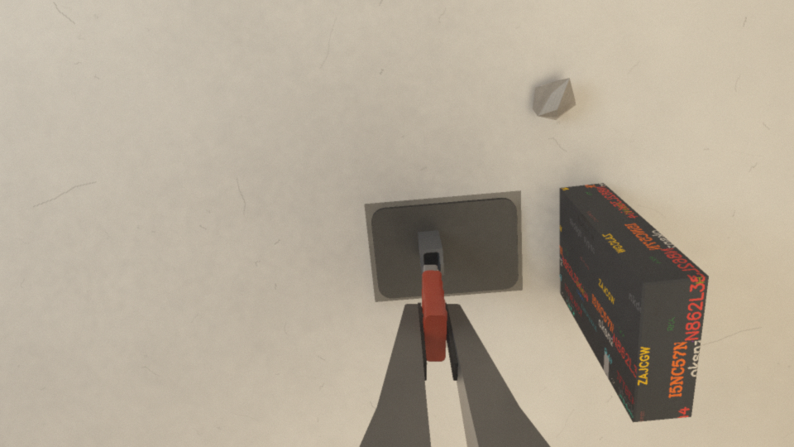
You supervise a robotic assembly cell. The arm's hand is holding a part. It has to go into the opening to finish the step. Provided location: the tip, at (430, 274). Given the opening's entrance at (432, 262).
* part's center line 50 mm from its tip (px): (435, 335)
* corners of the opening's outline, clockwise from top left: (423, 253), (439, 252), (440, 272), (425, 273)
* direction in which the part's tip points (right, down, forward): [0.03, -0.30, 0.95]
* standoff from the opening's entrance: 2.9 mm
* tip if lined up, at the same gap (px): (432, 265)
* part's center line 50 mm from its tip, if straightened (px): (439, 336)
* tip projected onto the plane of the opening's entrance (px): (429, 271)
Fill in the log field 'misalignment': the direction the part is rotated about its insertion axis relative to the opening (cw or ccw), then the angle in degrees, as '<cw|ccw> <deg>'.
cw 5
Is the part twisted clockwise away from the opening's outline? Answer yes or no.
Yes
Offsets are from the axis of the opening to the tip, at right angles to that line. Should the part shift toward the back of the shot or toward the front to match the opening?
Toward the front
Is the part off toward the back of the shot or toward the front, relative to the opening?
Toward the back
